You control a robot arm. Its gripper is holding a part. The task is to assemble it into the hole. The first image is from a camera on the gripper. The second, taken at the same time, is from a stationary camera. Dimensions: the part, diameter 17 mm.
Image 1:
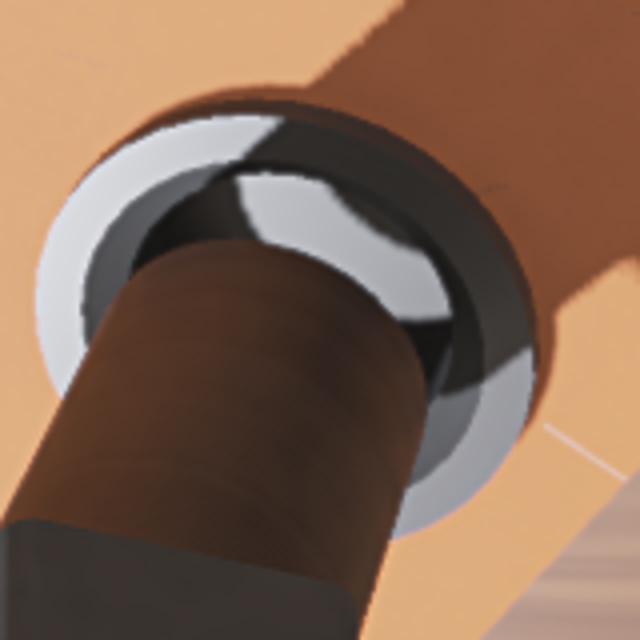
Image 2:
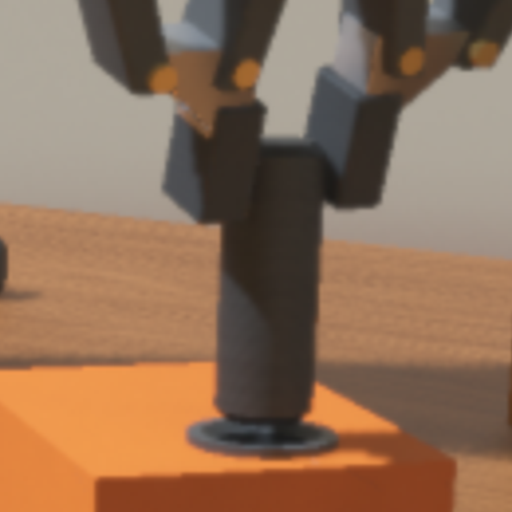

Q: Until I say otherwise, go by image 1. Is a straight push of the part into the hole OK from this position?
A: Yes. It's lined up and straight, so guide it straight in.
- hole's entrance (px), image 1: [279, 340]
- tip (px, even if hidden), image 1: [267, 365]
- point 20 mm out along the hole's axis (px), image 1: [184, 573]
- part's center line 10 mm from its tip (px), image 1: [221, 477]
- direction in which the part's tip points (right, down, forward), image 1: [0.28, -0.43, 0.86]
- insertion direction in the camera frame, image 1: [0.28, -0.43, 0.86]
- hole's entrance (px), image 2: [262, 432]
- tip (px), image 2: [262, 418]
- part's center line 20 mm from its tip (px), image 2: [268, 302]
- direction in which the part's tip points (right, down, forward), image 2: [-0.02, 0.96, 0.28]
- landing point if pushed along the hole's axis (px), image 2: [262, 432]
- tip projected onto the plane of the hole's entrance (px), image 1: [277, 340]
